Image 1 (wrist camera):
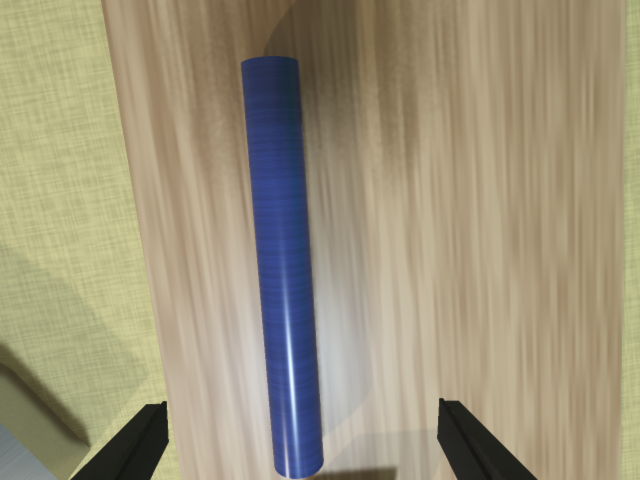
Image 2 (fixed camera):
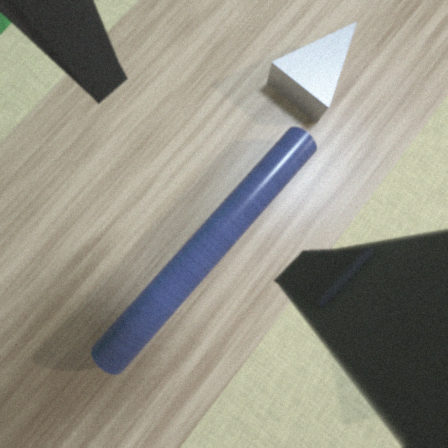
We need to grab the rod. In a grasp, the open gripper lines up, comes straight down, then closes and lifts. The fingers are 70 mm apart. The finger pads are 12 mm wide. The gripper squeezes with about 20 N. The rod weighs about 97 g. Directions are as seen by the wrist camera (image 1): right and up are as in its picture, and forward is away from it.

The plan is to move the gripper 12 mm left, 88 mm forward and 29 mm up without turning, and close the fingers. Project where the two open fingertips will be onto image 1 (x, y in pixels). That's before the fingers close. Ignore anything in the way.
[207, 279] and [360, 278]

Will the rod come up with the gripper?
No.

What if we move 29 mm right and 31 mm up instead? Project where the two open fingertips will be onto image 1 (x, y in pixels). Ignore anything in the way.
[280, 300] and [547, 299]

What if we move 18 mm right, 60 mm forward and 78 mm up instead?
[265, 160] and [441, 162]
